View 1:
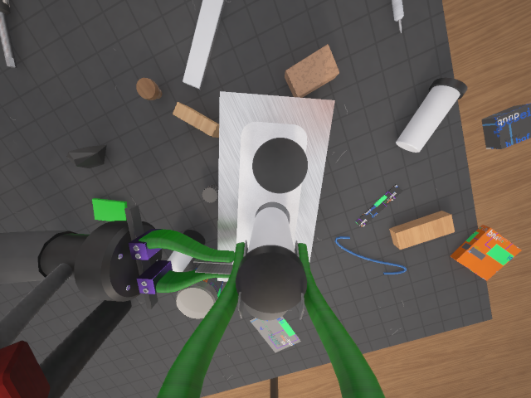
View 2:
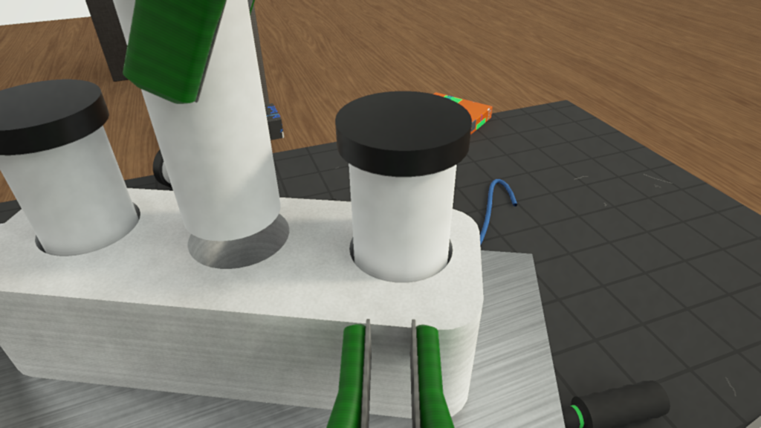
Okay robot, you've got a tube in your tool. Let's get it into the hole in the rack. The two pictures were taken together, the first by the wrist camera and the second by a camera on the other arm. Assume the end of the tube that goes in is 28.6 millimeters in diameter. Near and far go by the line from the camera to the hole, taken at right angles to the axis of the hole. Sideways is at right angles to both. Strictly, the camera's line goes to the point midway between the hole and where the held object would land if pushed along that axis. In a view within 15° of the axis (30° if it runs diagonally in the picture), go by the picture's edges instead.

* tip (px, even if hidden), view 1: [271, 222]
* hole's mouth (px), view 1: [272, 218]
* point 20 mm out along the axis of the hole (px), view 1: [272, 227]
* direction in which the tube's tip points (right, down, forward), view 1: [0.03, -0.27, 0.96]
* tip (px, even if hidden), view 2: [233, 213]
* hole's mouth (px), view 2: [239, 235]
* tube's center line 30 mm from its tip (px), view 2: [211, 122]
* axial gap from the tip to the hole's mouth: 9.2 mm
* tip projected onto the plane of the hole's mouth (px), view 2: [239, 237]
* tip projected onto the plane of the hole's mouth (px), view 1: [271, 218]
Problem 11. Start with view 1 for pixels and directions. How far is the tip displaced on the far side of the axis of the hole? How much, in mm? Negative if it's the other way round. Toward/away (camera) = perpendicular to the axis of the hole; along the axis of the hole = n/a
0.2
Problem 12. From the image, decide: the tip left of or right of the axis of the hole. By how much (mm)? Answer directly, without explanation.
left, 1.0 mm
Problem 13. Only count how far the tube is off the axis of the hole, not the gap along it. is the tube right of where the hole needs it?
no
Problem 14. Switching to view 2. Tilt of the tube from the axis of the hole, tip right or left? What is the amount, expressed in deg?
0°
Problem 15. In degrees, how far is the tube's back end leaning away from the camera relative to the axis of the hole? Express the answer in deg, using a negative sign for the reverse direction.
0
